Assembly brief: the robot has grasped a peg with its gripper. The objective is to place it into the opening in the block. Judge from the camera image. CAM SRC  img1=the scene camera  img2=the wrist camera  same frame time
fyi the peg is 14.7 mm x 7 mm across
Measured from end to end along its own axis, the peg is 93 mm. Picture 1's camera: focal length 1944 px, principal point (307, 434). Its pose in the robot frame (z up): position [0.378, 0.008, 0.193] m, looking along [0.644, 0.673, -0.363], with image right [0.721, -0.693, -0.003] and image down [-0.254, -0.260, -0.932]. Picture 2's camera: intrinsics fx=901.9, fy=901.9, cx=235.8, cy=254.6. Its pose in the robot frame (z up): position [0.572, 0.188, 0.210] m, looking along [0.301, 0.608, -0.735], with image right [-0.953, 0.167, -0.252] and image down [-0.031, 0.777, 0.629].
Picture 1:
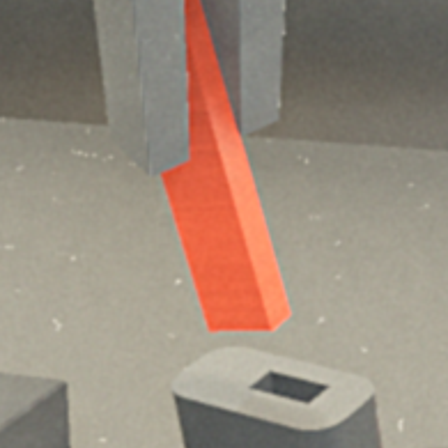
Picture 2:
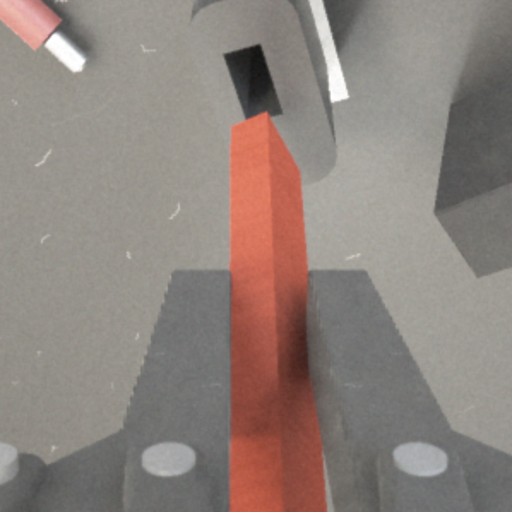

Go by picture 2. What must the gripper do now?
Swing the peg's tail end 2° left and 8° towards the camera, pivoting on its leading end. Turn it 8° clockwise, as seen from its tail end. Move the peg 3 mm left and 6 mm towards the camera. Then guide it straight in.
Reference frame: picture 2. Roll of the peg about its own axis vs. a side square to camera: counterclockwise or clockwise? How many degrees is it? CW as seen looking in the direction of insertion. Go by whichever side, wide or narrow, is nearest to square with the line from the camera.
23° counterclockwise
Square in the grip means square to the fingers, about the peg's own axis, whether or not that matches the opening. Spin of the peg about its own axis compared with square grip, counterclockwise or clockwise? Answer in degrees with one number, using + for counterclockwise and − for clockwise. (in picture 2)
26
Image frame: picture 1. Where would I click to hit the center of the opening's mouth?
(289, 387)
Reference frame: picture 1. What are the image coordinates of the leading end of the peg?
(249, 322)
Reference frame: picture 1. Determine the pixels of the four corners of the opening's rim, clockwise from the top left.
(247, 388), (270, 370), (330, 386), (308, 404)
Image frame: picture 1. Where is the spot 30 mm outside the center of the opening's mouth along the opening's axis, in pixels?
(265, 249)
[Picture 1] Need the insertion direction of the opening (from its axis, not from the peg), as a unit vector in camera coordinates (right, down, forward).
[0.14, 0.84, 0.52]
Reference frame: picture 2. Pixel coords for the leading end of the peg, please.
(266, 149)
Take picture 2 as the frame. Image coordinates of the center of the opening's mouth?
(253, 84)
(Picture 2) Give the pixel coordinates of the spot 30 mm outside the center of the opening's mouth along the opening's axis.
(249, 166)
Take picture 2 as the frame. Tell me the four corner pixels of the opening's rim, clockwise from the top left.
(222, 54), (260, 43), (283, 114), (247, 123)
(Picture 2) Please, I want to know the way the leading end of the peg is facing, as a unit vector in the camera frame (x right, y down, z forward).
[0.00, -0.70, 0.71]
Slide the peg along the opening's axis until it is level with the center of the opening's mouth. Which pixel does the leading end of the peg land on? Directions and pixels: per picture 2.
(266, 115)
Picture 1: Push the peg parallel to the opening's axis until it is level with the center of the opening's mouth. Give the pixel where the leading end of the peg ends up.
(259, 381)
